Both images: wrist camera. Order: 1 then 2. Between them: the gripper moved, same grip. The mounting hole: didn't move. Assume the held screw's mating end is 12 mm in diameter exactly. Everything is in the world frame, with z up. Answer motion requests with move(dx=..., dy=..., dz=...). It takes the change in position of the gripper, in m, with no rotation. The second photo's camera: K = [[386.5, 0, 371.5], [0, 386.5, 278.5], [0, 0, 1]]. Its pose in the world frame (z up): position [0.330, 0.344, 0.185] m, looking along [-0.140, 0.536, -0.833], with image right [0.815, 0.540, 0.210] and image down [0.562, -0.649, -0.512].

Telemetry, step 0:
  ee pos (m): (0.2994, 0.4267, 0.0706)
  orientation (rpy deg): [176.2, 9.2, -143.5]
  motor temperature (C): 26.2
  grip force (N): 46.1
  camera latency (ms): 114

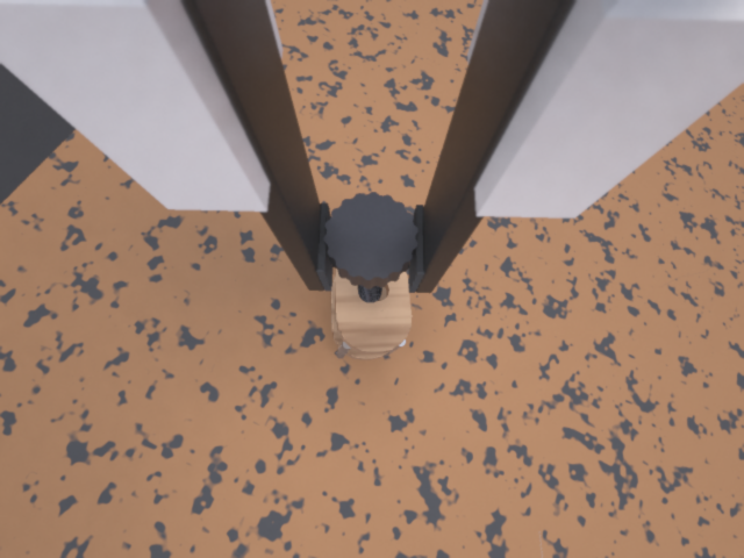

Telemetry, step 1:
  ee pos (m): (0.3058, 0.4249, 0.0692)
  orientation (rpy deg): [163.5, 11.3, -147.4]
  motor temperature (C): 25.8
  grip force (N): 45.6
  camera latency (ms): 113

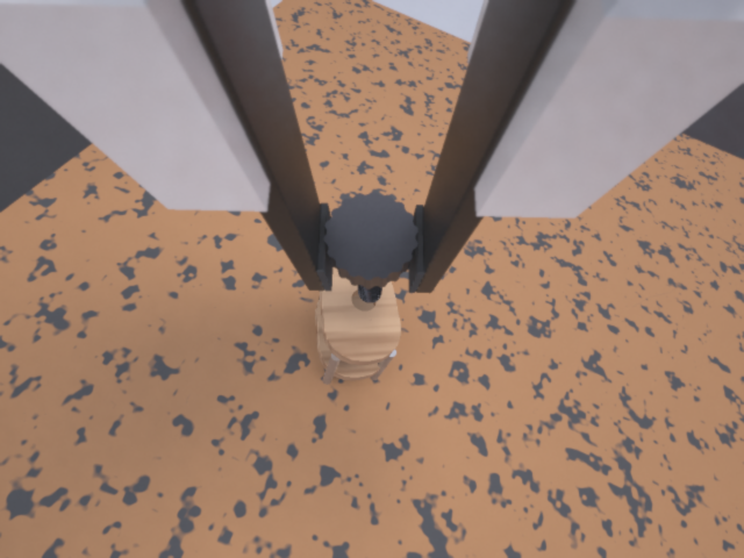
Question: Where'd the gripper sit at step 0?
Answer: (0.2994, 0.4267, 0.0706)
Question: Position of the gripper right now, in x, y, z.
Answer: (0.3058, 0.4249, 0.0692)
